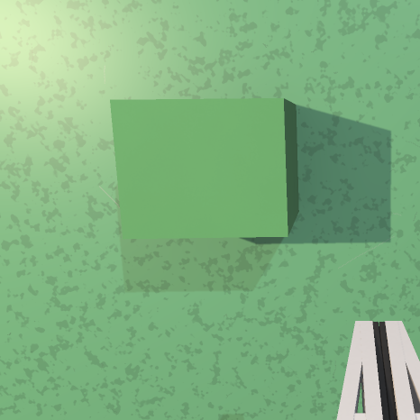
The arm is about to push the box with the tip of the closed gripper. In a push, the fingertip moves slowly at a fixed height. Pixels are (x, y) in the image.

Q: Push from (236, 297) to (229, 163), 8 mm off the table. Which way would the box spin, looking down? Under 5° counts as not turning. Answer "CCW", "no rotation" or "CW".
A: no rotation
